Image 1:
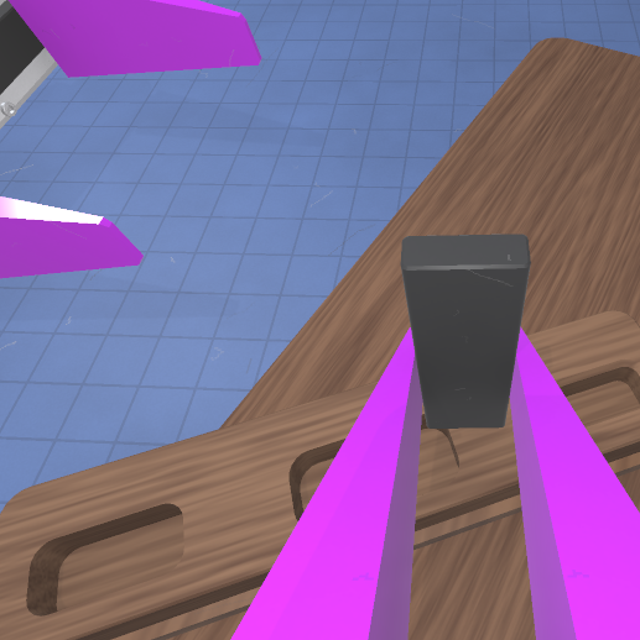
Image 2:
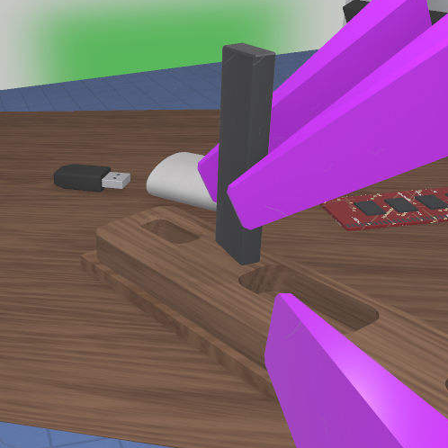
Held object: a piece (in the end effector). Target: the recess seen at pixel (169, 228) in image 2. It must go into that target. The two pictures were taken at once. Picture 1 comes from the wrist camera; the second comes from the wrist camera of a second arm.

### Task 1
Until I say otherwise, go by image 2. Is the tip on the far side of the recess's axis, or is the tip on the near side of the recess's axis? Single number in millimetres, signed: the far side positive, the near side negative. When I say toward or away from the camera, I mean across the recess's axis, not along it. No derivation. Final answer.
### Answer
-32
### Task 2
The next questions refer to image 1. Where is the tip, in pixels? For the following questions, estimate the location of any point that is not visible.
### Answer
[465, 415]
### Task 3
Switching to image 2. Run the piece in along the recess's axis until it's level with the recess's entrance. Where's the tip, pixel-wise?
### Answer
[235, 268]
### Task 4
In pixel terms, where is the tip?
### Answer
[236, 251]
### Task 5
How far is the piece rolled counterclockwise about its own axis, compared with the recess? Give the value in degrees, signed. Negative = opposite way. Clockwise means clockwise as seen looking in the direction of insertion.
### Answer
-18
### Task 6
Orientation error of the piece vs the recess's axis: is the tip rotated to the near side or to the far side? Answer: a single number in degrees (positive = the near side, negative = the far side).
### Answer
0
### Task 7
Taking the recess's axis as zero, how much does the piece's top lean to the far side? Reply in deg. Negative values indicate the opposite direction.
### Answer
0
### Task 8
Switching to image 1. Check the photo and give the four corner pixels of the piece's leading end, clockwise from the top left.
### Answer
[428, 405], [502, 404], [503, 426], [428, 427]
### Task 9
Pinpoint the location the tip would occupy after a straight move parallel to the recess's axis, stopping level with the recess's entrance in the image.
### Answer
[465, 425]
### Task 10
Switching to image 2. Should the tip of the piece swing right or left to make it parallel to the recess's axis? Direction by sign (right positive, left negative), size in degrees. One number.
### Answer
0
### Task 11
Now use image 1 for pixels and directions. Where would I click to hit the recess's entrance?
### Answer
[603, 392]
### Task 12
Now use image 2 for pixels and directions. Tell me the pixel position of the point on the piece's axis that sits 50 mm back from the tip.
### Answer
[244, 105]
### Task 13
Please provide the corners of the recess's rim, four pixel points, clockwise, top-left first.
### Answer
[137, 222], [161, 214], [203, 234], [178, 243]
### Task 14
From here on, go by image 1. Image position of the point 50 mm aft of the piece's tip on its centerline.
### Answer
[465, 308]
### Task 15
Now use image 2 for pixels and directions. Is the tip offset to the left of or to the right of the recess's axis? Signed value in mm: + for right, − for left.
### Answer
24
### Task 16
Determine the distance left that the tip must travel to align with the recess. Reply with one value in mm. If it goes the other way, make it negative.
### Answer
24
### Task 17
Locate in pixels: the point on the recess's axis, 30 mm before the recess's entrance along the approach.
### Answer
[169, 156]
